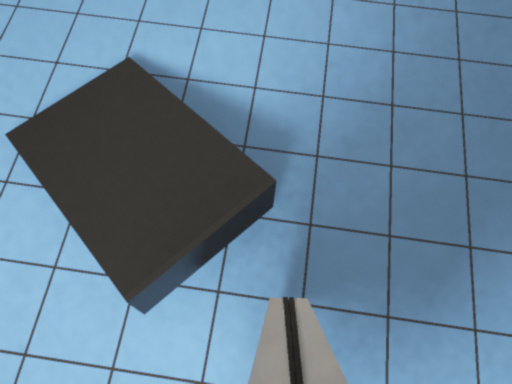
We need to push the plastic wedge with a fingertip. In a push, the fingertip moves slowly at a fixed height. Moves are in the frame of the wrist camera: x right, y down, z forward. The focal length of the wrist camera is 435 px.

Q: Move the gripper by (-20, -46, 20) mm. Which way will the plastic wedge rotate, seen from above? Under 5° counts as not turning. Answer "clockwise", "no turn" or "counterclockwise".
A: counterclockwise
